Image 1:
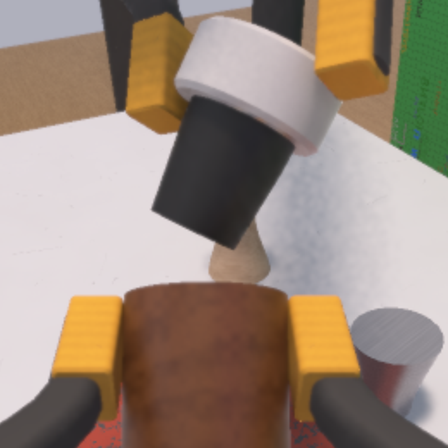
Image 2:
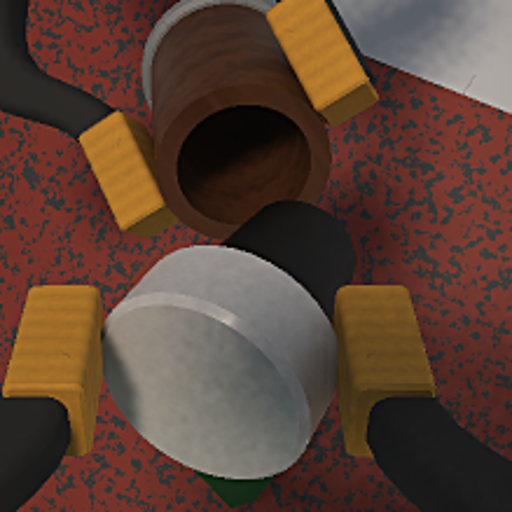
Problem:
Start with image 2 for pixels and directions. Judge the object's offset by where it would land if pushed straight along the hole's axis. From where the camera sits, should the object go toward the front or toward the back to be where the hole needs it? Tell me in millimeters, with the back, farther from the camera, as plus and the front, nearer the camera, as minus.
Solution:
-7.9 mm
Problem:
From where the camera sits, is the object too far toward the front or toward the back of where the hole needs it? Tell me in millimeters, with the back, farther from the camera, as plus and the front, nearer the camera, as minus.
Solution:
+7.9 mm
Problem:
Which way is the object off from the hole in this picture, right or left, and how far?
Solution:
Right, 5.1 mm
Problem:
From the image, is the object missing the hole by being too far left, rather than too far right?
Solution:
No
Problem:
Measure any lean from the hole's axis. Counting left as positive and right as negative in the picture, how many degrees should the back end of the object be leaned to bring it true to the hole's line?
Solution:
-30°
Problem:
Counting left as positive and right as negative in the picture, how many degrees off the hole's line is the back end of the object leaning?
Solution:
30°
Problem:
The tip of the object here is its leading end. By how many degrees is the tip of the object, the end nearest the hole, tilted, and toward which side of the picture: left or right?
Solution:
30° to the right
